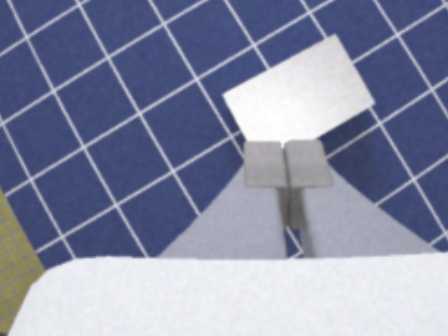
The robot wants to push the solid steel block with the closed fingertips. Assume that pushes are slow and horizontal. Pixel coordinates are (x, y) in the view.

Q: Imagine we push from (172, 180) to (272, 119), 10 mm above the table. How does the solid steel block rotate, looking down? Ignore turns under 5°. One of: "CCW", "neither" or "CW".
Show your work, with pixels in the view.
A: In the view, it goes mostly right.
The center of mass is at (297, 102).
The push's line passes through the center of mass.
Pushing right, through the center of mass, slides it with almost no turn.
Answer: neither
